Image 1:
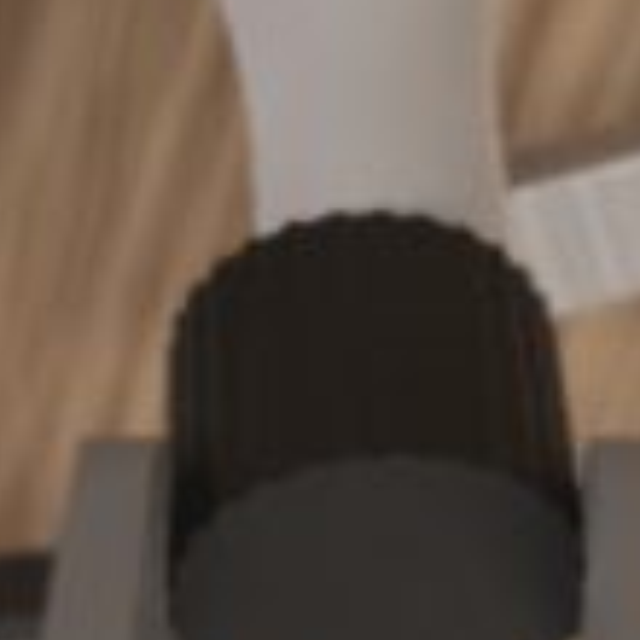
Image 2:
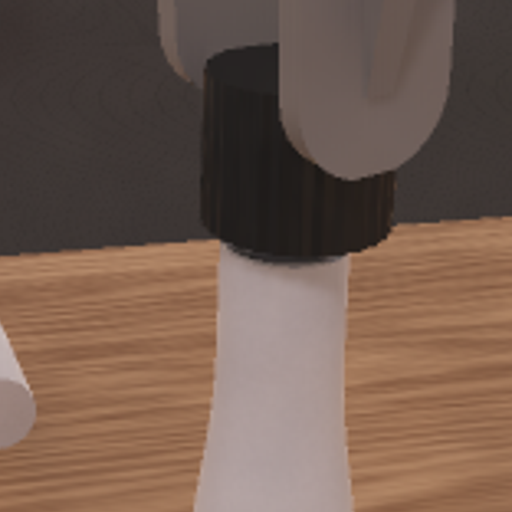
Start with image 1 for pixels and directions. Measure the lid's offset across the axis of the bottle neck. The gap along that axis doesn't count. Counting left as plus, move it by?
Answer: -1.6 mm
